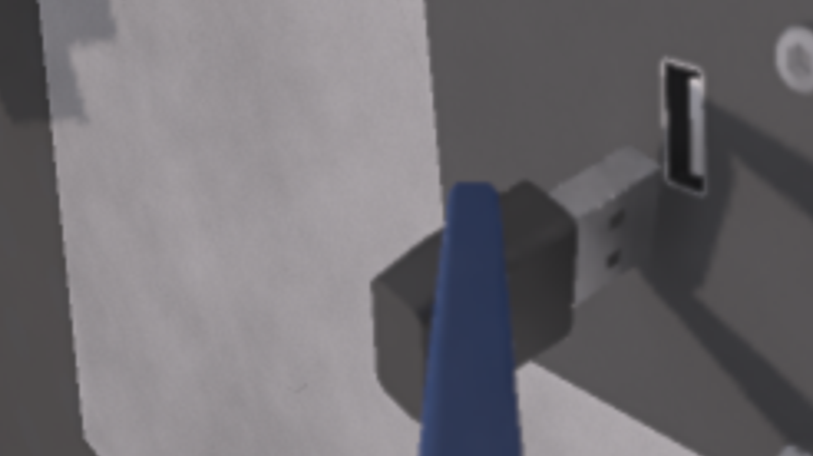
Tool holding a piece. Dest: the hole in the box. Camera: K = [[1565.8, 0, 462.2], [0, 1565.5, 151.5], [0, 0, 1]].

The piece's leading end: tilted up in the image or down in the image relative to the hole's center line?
up
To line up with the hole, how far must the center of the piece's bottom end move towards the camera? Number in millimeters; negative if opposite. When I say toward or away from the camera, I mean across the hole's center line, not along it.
5.4
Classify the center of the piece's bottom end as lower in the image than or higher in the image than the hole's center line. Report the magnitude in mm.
4.9 mm lower
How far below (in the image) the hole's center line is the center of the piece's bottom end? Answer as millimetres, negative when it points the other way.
4.9
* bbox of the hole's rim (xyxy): [663, 60, 703, 194]
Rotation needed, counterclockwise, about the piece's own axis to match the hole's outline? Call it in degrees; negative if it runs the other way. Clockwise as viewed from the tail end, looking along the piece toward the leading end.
19
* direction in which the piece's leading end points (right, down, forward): [0.77, -0.43, 0.48]
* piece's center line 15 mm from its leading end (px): x=524, y=272
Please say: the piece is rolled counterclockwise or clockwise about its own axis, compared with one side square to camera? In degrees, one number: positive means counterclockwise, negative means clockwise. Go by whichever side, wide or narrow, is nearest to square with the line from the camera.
35
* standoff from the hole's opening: 3.7 mm
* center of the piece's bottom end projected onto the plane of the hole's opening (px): x=669, y=188
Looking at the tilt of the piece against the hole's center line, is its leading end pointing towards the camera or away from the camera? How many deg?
4° towards
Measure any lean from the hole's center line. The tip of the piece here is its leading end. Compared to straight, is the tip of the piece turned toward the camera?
Yes
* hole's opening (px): x=683, y=127
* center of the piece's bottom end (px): x=641, y=199
